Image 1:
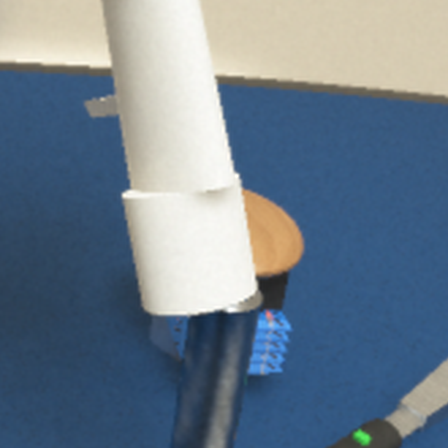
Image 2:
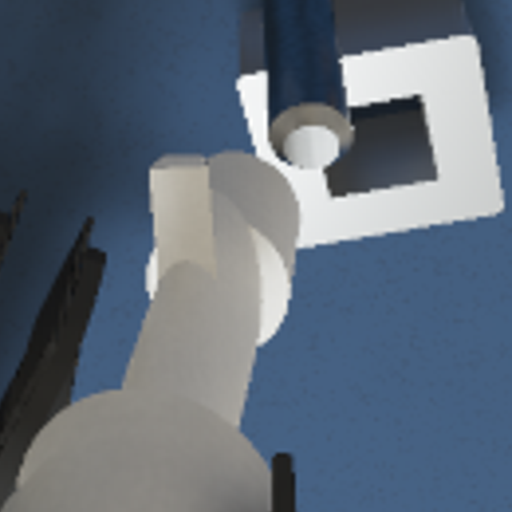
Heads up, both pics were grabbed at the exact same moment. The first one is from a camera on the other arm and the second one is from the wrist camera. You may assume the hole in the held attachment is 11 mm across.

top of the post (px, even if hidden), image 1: (229, 283)
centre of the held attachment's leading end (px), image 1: (200, 298)
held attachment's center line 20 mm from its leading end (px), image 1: (173, 146)
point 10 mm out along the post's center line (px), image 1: (239, 219)
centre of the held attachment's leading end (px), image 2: (238, 211)
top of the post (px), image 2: (311, 147)
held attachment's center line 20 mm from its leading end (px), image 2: (209, 314)
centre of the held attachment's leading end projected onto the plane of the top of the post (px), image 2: (238, 193)
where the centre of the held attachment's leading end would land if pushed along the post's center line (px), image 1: (197, 316)
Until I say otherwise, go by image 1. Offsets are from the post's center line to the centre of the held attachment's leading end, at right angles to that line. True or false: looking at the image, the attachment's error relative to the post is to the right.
False
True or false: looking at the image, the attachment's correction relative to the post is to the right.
True
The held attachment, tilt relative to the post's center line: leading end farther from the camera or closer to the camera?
closer
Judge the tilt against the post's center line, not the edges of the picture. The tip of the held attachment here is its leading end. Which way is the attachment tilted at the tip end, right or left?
Right
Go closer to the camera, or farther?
Farther.
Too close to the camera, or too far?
Too close.
